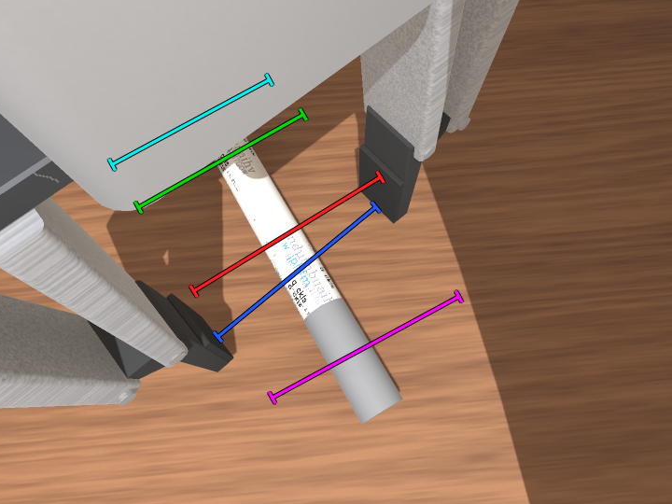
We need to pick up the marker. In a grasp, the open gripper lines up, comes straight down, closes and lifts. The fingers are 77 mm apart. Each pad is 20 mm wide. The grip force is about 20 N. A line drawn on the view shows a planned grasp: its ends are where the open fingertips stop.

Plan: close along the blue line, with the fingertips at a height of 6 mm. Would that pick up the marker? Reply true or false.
true
